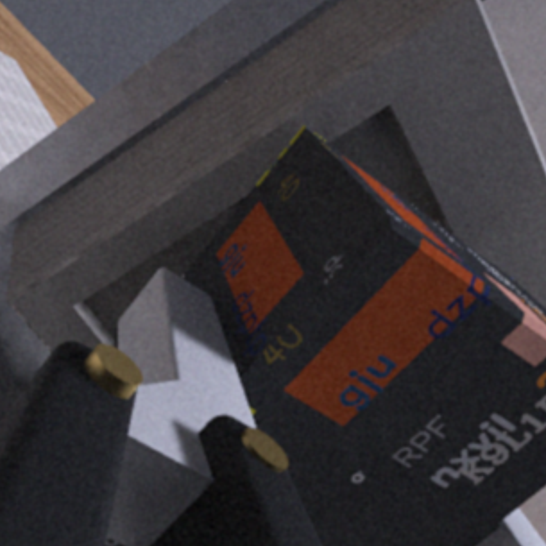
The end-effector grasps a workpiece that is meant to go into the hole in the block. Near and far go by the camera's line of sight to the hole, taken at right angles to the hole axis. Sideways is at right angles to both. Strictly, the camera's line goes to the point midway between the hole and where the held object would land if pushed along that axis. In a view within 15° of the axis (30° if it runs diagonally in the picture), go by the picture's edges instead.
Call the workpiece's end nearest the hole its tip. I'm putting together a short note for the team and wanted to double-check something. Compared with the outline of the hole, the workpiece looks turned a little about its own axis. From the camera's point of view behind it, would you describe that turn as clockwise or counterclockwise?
Counterclockwise

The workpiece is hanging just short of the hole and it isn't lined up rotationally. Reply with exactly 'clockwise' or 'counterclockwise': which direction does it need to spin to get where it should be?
clockwise

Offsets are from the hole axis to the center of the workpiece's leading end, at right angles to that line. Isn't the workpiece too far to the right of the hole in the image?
No
